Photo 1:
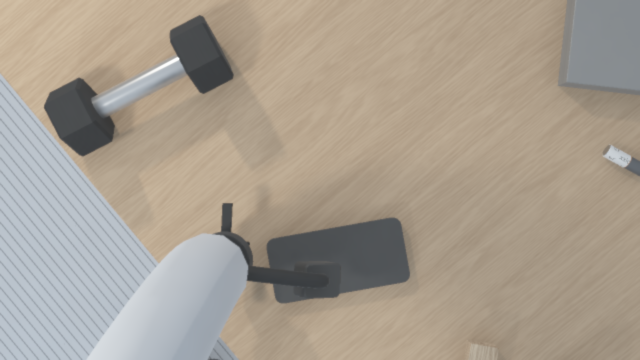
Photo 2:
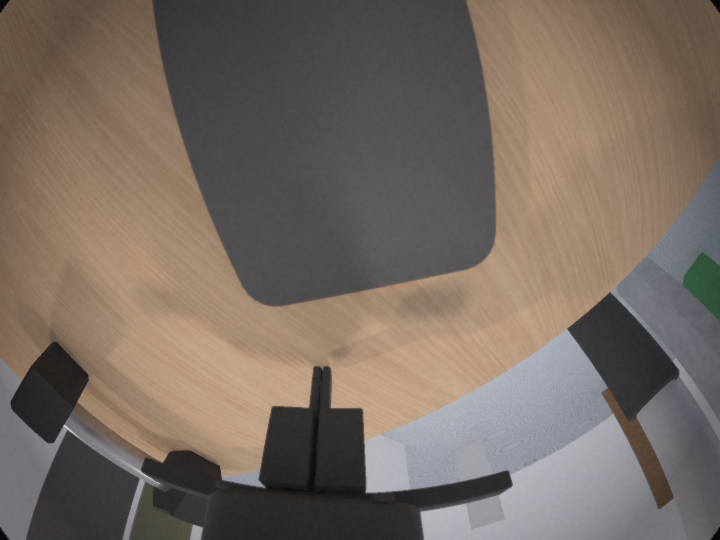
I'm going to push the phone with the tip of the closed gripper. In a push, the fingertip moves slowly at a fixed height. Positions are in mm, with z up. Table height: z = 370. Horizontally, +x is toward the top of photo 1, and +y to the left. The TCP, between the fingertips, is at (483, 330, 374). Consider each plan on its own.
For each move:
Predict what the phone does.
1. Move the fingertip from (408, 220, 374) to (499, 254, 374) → It slides, and turns clockwise by about 45° (seen from above).
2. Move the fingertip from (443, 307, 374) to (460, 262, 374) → It slides along with almost no turn.
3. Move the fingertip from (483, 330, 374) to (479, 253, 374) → It slides along with almost no turn.
